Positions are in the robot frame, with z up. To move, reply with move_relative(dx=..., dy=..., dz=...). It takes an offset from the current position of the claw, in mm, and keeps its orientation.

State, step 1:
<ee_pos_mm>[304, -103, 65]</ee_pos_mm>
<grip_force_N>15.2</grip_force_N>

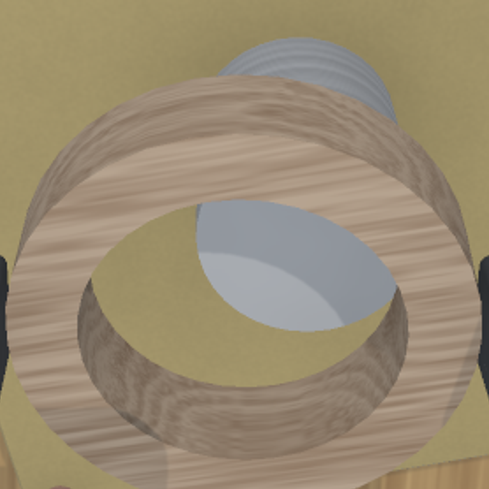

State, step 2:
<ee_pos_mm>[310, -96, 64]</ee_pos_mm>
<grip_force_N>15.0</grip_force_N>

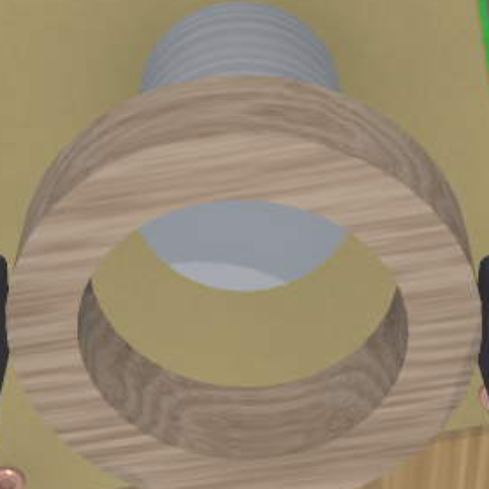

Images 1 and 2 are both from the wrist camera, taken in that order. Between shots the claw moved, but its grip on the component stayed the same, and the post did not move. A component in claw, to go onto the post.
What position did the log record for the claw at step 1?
[304, -103, 65]
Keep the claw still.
move_relative(dx=0, dy=0, dz=0)
